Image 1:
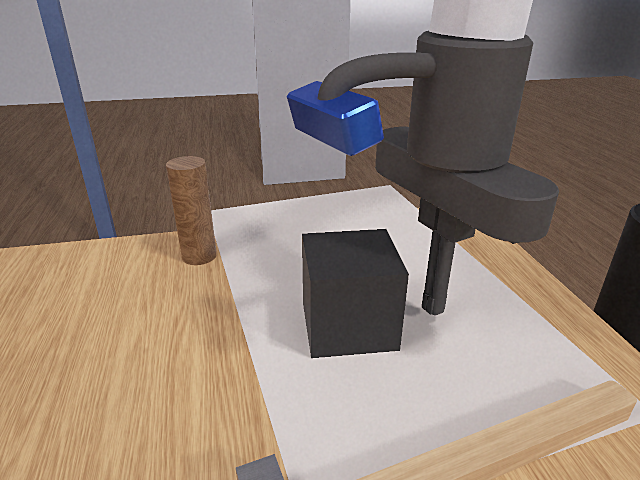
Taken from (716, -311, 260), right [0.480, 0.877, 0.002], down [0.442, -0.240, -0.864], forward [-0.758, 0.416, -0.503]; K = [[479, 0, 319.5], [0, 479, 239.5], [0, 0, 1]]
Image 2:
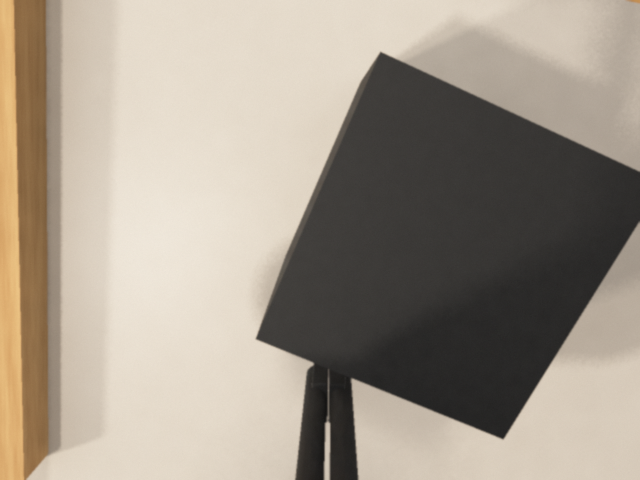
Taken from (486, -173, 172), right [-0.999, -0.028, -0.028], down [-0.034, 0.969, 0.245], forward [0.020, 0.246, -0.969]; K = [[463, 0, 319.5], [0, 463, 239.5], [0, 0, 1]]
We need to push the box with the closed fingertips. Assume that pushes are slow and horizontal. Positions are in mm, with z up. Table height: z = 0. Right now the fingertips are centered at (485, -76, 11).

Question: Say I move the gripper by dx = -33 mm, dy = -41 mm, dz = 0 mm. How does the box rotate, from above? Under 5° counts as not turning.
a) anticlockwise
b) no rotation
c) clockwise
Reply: a
